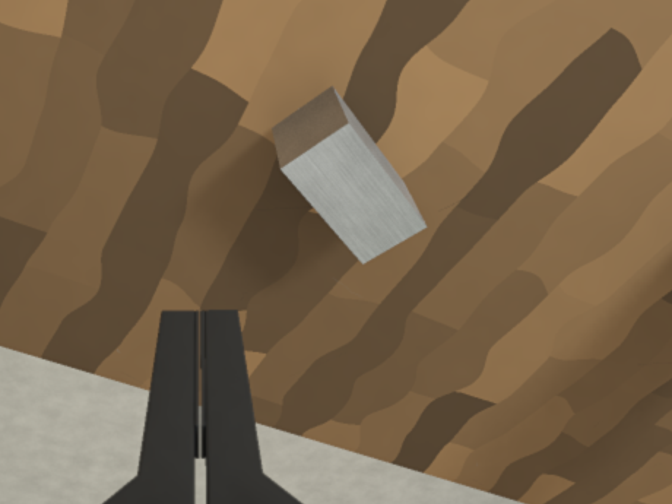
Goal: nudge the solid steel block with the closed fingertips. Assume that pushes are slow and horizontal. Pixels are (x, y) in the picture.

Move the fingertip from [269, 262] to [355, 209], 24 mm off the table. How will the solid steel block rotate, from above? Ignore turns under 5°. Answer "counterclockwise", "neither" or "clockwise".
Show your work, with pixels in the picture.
In the picture, it goes mostly right.
The center of mass is at [347, 176]. Projected to the push's height, it's at [351, 185].
The push's line passes below the center of mass.
Pushing right, below the center of mass, turns it counterclockwise.
Answer: counterclockwise
